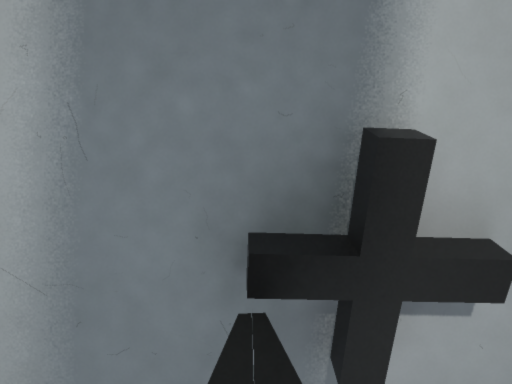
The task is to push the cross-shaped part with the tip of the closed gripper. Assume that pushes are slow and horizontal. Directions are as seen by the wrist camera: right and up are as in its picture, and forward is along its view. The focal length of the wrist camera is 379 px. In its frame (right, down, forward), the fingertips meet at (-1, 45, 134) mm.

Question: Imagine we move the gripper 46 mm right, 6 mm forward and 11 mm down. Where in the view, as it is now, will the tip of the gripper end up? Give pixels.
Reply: (377, 343)

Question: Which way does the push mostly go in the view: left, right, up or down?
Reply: right

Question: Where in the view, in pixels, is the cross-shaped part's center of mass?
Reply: (374, 267)

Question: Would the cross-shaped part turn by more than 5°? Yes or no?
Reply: Yes

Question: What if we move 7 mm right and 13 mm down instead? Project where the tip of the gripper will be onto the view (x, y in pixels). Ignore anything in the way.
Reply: (271, 355)

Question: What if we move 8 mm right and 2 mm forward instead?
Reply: (274, 317)
